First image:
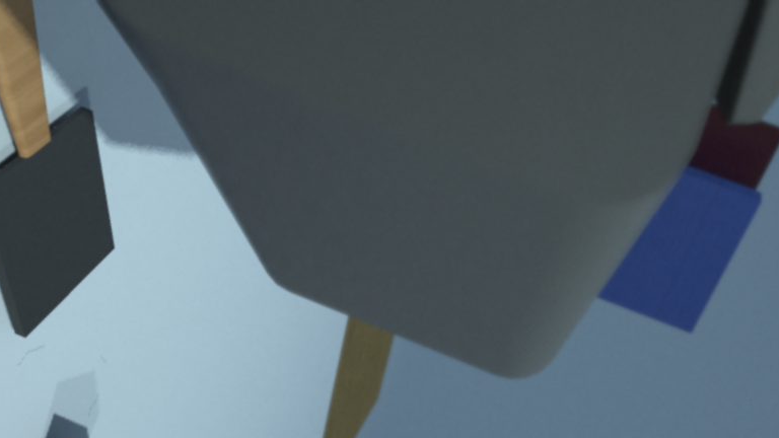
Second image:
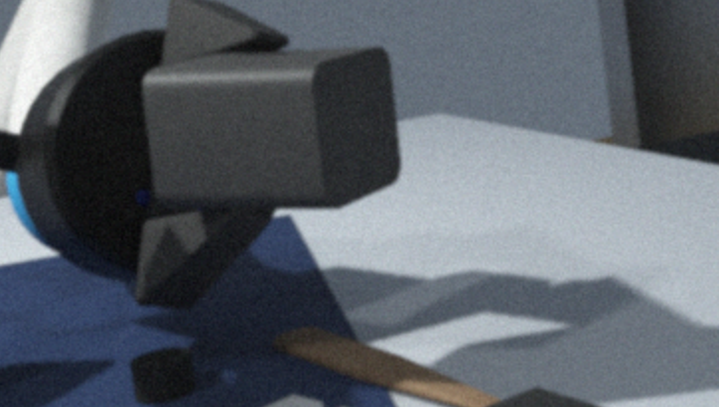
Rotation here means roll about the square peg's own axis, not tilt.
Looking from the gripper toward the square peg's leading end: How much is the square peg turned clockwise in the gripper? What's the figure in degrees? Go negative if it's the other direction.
21.8
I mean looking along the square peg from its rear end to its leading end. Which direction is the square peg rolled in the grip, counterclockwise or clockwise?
Clockwise
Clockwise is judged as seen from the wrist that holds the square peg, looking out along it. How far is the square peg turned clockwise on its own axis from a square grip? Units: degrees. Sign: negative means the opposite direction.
21.8
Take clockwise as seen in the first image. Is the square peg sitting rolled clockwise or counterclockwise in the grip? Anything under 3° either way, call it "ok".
Clockwise
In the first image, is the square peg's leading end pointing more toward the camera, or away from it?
Away
